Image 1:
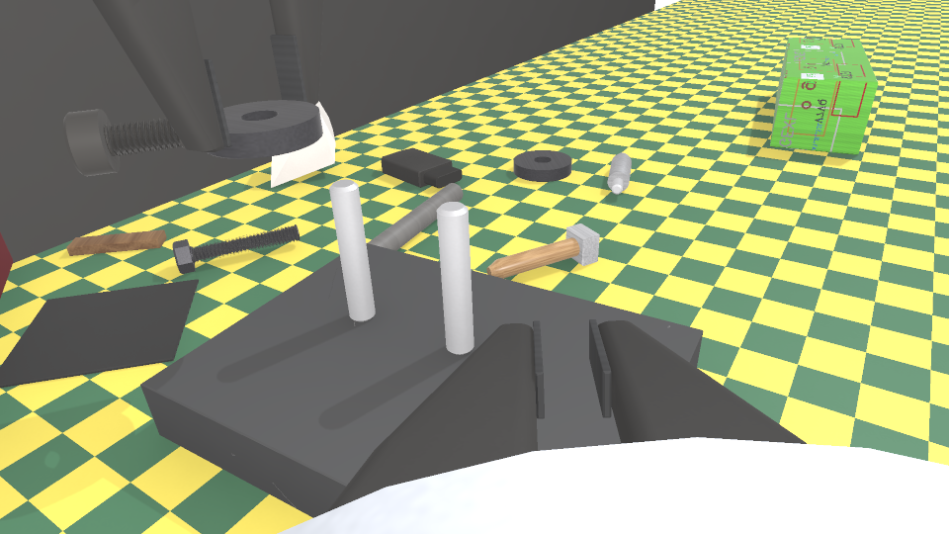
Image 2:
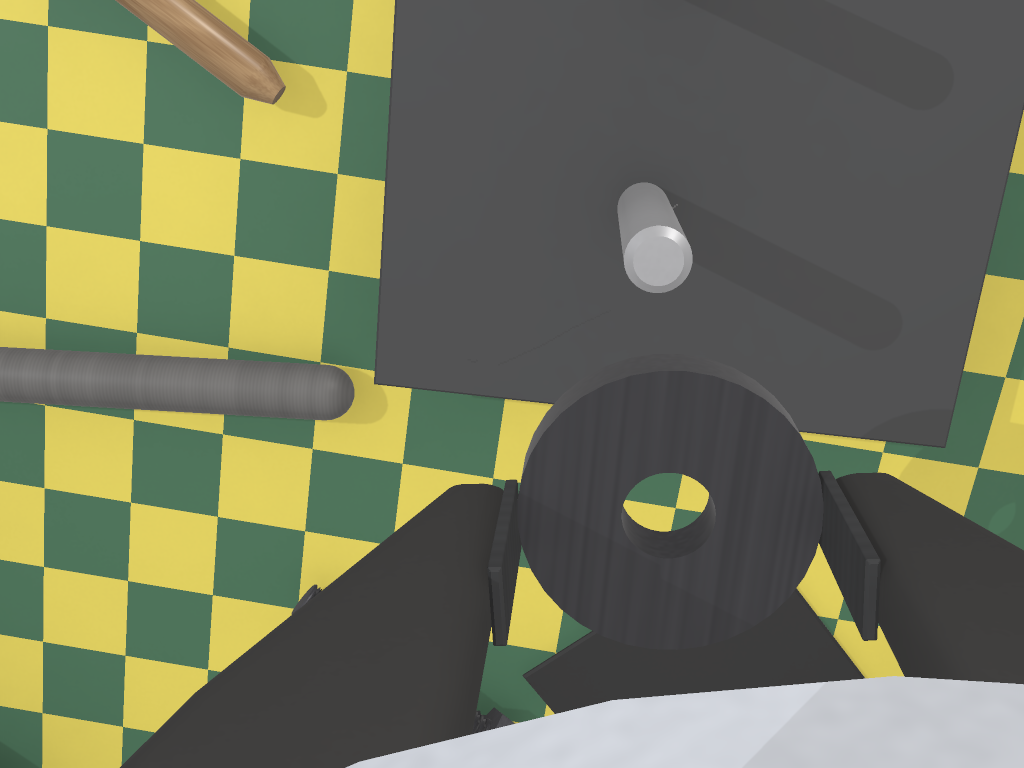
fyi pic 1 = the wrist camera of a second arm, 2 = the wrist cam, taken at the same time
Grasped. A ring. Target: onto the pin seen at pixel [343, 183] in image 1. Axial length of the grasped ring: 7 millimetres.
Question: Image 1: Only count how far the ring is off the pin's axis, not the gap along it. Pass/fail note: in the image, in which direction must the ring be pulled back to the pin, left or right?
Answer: Right
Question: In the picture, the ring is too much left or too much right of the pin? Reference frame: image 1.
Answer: Too much left
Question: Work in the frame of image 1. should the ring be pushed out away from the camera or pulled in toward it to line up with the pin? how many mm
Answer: pulled in toward the camera, 15.8 mm
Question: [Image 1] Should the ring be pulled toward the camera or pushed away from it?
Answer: pulled
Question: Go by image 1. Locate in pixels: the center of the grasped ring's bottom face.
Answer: (264, 139)
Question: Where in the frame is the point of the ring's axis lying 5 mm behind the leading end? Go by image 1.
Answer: (260, 122)
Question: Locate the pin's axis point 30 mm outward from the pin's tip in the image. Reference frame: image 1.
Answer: (327, 75)
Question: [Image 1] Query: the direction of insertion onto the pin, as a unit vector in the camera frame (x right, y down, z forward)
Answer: [0.03, 0.87, 0.49]
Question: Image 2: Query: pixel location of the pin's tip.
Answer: (658, 261)
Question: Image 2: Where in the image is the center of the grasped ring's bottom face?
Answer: (664, 491)
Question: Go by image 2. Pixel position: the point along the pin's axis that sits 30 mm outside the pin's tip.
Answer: (676, 322)
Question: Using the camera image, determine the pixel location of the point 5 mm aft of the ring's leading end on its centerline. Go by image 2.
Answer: (667, 508)
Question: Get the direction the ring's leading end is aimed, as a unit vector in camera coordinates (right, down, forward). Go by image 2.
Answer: [0.07, -0.30, 0.95]
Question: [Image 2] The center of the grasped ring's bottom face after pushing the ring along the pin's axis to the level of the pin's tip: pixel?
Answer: (659, 457)
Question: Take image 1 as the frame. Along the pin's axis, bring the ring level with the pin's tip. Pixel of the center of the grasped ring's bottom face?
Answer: (271, 174)
